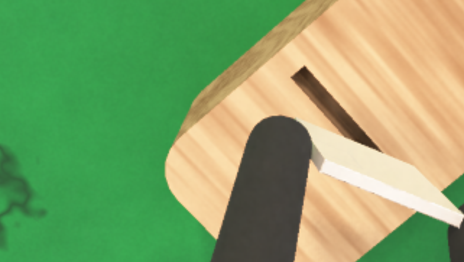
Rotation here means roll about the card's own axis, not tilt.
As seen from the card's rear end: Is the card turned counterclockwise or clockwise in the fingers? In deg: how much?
1.6 degrees clockwise

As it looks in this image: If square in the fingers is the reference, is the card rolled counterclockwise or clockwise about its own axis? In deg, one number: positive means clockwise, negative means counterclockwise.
1.6

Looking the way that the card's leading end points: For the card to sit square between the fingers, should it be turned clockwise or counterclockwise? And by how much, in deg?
1.6 degrees counterclockwise
